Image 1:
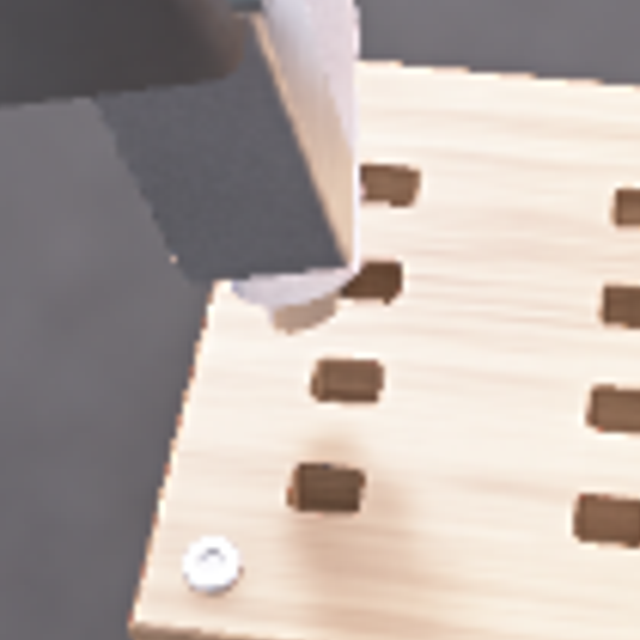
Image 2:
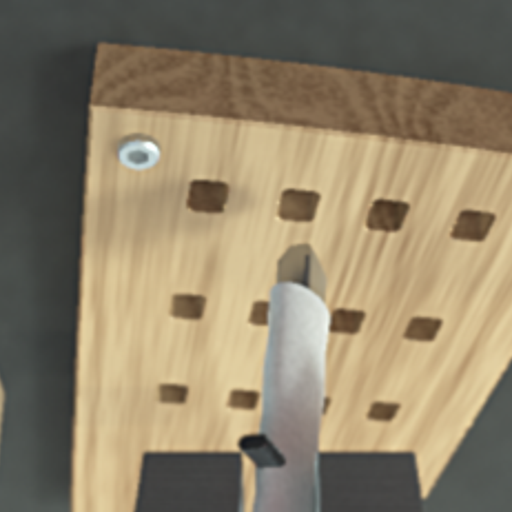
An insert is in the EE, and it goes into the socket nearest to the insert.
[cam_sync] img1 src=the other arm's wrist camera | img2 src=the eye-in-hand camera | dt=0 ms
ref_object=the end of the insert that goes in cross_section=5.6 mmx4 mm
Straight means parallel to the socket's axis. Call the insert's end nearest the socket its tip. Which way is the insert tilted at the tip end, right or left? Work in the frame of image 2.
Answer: Right

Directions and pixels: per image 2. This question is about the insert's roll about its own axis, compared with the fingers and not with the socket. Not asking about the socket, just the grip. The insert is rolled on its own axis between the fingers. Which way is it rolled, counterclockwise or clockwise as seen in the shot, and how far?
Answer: Counterclockwise, 21°

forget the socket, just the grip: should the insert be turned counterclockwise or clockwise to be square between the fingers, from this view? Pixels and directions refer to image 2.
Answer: clockwise

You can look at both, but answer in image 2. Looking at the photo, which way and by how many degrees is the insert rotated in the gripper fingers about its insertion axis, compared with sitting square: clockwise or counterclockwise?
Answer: counterclockwise, 21°

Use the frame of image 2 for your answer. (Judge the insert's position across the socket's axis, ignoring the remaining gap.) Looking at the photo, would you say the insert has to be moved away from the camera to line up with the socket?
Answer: Yes

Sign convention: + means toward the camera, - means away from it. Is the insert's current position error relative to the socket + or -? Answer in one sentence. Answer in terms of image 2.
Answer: The error is +.

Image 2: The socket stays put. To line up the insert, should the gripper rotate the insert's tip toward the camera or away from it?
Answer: Rotate the tip 3° away from the camera.

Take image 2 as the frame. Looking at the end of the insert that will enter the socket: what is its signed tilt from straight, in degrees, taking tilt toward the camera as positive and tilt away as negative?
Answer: 3°

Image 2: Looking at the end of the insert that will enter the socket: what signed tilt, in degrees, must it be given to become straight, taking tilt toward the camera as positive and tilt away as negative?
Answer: -3°

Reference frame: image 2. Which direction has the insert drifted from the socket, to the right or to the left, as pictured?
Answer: It has drifted to the right.

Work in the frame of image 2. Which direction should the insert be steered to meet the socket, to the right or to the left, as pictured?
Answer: It should be steered to the left.

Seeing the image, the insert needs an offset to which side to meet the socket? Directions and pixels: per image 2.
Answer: The left

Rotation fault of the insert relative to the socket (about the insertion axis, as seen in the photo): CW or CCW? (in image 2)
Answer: CCW

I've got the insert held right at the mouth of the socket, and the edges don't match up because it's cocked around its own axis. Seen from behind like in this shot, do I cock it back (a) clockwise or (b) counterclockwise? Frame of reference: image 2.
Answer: a

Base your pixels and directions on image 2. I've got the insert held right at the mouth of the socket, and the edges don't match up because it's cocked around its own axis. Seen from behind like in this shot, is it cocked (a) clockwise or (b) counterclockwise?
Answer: b
